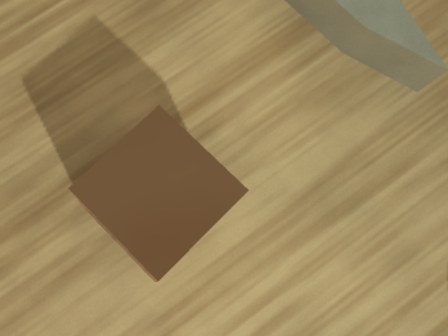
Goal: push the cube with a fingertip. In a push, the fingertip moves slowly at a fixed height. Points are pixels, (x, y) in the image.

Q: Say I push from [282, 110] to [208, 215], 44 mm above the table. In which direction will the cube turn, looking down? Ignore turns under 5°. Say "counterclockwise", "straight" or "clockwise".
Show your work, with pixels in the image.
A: In the image, it goes mostly down.
The center of mass is at [156, 201]. Projected to the push's height, it's at [158, 191].
The push's line passes right of the center of mass.
Pushing down, right of the center of mass, turns it clockwise.
Answer: clockwise
